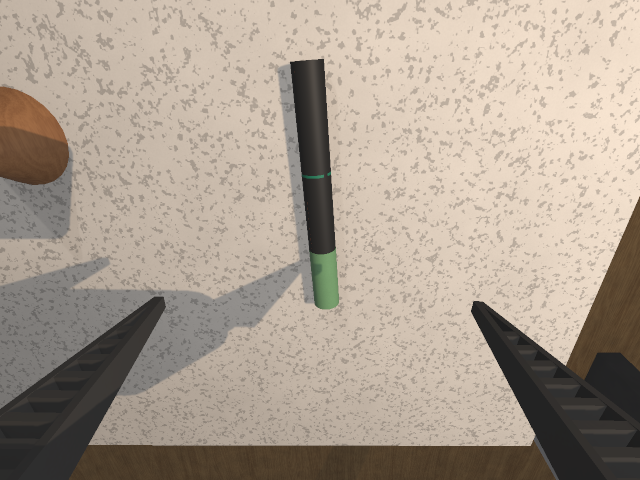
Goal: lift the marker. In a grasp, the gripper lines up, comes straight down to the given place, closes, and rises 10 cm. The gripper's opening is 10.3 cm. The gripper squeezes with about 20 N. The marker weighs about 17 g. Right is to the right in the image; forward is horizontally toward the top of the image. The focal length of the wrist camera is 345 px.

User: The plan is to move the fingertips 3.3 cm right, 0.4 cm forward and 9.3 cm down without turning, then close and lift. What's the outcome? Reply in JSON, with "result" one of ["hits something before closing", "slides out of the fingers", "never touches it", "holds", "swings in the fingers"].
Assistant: {"result": "holds"}

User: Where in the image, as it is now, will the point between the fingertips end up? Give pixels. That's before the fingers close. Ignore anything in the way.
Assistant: [377, 198]

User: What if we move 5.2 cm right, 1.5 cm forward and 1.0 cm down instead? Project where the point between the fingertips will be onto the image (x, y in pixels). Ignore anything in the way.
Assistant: [469, 250]

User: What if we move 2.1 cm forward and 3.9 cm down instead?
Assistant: [319, 204]

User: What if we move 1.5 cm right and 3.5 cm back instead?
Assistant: [356, 379]

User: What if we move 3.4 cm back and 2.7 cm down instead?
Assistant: [319, 327]
